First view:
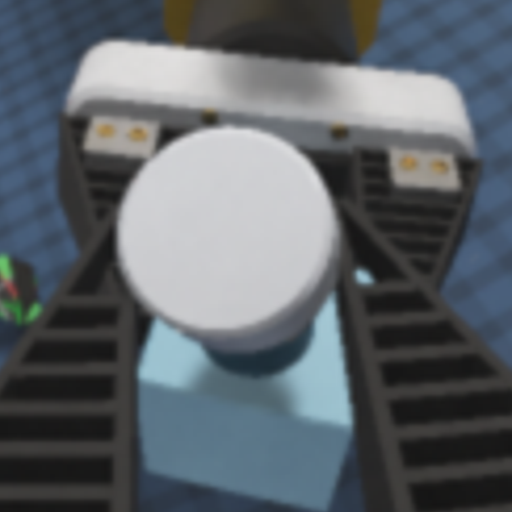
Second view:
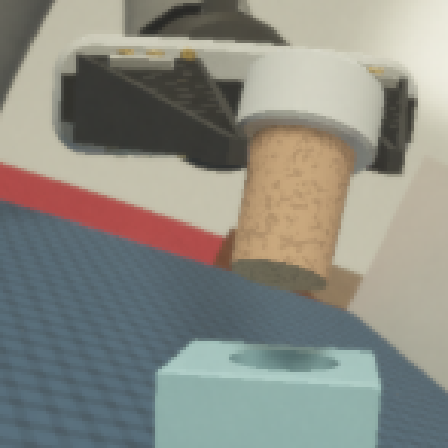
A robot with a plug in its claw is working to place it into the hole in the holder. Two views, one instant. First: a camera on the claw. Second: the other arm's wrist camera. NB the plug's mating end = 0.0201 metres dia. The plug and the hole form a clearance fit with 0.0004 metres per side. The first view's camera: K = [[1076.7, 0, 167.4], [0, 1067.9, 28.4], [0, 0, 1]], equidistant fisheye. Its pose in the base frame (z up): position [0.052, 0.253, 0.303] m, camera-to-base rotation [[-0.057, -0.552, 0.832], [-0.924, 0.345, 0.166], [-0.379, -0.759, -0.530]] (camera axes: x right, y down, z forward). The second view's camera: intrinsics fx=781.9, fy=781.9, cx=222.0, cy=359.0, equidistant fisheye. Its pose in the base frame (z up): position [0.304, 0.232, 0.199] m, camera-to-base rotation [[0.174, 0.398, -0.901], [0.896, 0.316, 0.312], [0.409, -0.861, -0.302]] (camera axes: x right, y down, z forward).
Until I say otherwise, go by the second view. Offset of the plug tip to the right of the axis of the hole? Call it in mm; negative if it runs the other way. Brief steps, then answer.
Leading end at (278, 275), hole at (284, 359)
Gap along the axis ≈ 15.5 mm
Pushed straight in, it lands at (274, 358)
Its miss has a component of 9.7 px to the left
Scale that way ≈ 5.34 px/mm
Offset = 9.7 / 5.34 = 1.8 mm
Answer: -1.8
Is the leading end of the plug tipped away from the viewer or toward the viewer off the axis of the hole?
Toward
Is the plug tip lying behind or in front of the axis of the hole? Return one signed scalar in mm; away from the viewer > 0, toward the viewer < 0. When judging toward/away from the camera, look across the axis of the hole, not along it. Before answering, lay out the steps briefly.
The second view: leading end at (278, 275), hole at (284, 359)
The first view: leading end at (268, 289), hole at (255, 325)
Let g be the gap along the axis, d the offset away from the second view's camera, and s the offset to the right in the second view
s ≈ -1.8 mm
In the second view it looks 15.5 mm out along the axis: 0.98 g + 0.18 d = 15.5
In the first view it looks 6.1 mm out along the axis: 0.47 g - 0.88 d + 0.08 s = 6.1
Solving: g = 15.6 mm, d = 1.2 mm
Answer: 1.2
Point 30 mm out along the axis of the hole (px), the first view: (262, 233)
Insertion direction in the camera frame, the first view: [0.03, 0.69, 0.72]
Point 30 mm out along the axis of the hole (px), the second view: (292, 197)
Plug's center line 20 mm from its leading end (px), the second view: (297, 178)
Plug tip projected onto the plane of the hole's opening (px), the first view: (264, 332)
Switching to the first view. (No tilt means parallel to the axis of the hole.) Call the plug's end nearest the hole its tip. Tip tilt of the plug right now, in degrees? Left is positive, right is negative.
-10°
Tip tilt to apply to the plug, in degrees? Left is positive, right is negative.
+10°
